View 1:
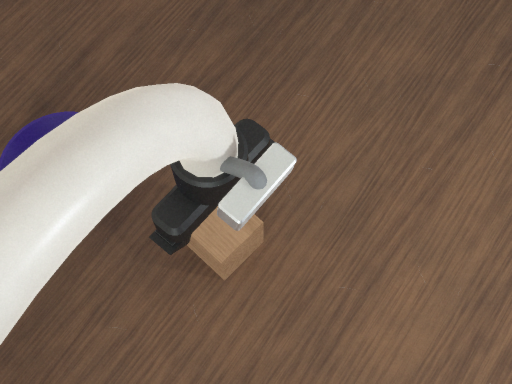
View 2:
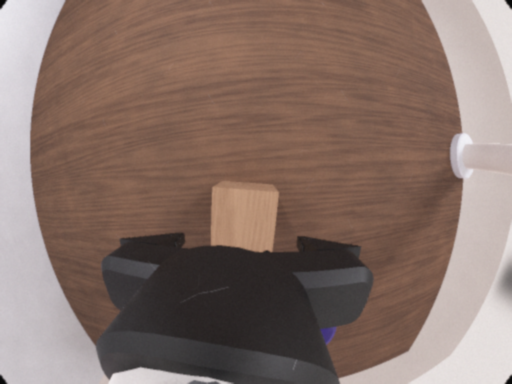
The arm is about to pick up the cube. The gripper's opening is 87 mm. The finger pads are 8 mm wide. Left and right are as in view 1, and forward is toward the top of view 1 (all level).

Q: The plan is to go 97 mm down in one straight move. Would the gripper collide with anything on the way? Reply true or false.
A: true
